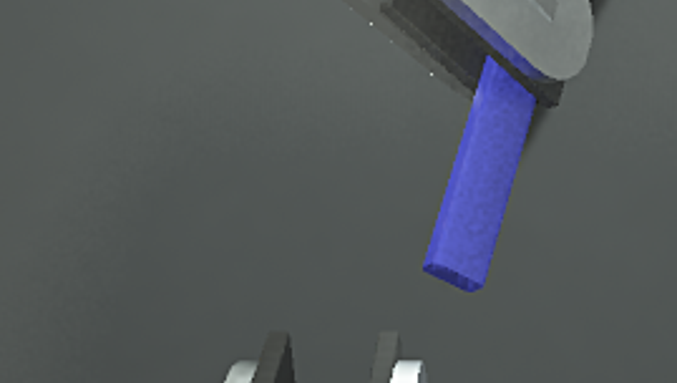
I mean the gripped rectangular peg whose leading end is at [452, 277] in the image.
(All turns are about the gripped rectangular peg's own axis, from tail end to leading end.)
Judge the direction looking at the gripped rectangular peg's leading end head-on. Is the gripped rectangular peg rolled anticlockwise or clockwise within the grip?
anticlockwise
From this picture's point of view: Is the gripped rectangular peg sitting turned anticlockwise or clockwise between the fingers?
anticlockwise
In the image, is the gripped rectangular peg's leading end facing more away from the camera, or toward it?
toward
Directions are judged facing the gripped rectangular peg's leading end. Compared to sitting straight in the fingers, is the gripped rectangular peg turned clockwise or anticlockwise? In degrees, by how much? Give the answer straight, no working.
anticlockwise, 18°
